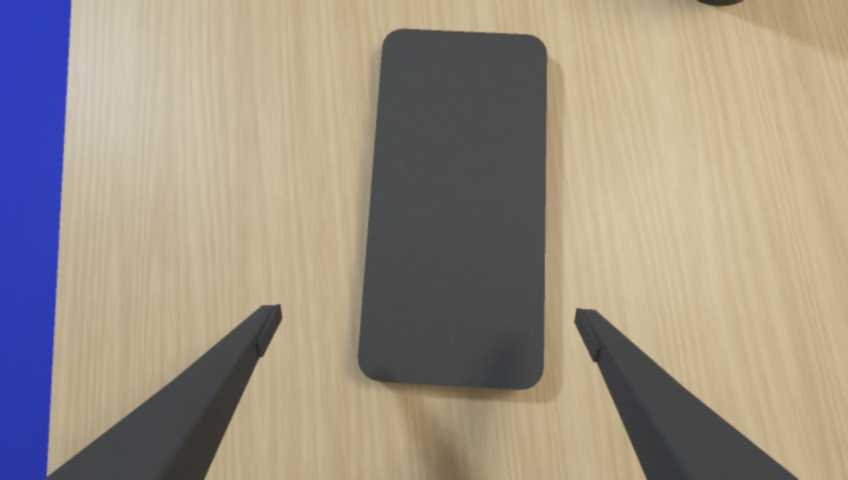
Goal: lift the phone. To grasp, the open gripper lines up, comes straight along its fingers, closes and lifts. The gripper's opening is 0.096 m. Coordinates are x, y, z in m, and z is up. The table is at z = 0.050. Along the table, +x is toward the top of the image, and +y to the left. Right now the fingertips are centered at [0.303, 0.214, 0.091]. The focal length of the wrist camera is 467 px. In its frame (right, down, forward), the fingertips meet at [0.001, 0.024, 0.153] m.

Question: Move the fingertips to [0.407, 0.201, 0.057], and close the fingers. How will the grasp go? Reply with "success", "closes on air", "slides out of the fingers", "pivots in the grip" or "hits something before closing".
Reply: success

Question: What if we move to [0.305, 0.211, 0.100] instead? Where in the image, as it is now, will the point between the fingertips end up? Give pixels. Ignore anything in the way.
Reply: [438, 305]

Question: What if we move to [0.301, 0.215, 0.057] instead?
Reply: [426, 318]

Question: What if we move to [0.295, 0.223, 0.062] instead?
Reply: [404, 335]

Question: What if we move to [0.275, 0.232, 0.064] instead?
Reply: [381, 390]

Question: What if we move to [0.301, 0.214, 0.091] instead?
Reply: [427, 319]
